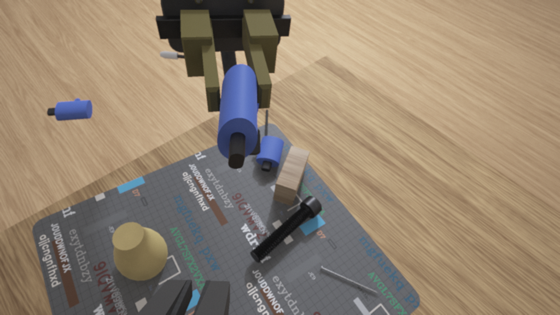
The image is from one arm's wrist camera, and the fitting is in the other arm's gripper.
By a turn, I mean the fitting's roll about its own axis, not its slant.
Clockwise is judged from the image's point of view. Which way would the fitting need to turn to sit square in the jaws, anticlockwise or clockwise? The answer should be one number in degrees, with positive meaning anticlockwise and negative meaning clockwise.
8

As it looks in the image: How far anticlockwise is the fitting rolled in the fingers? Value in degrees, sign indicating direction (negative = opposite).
-8
